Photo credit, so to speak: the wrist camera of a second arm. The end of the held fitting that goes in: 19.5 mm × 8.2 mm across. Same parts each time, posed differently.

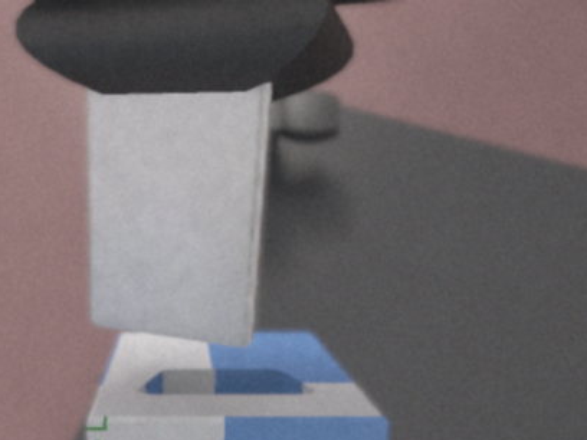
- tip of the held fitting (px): (178, 328)

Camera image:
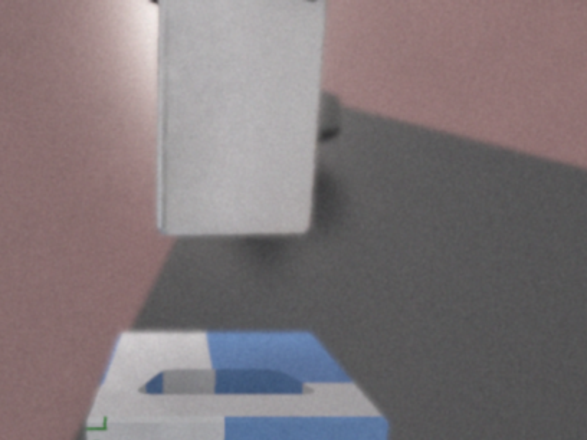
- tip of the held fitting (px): (224, 231)

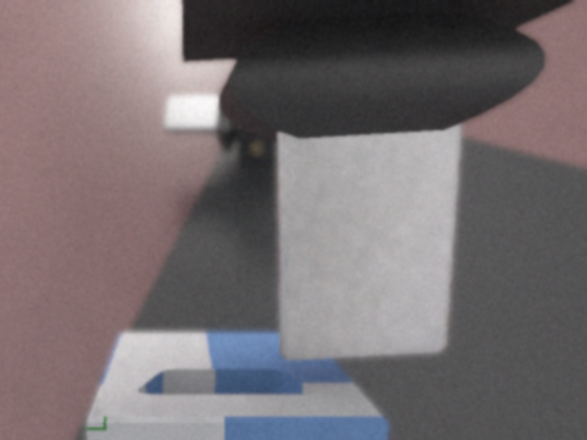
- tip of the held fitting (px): (354, 347)

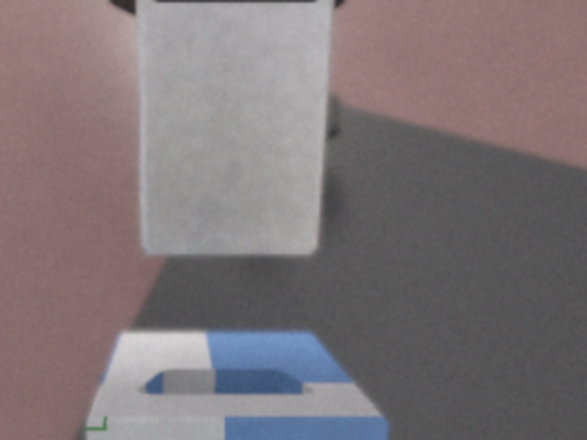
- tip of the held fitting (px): (226, 250)

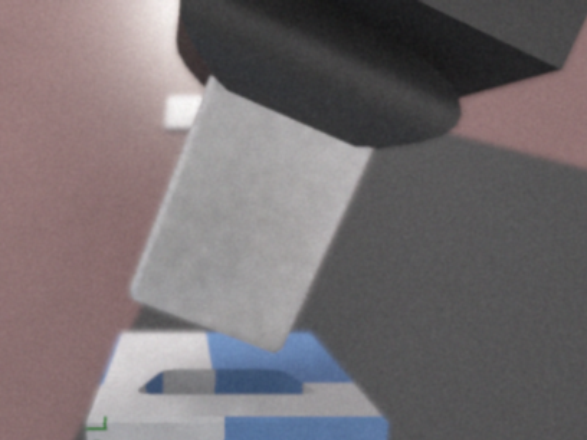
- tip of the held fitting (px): (202, 319)

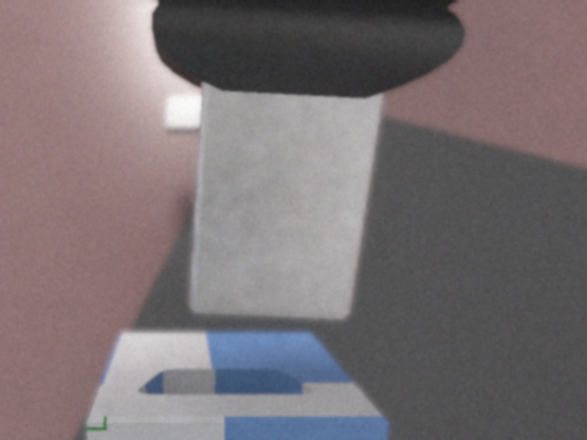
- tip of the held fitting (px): (265, 307)

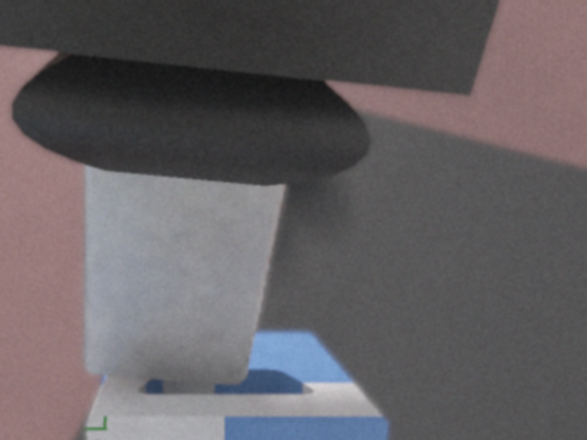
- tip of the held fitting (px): (164, 360)
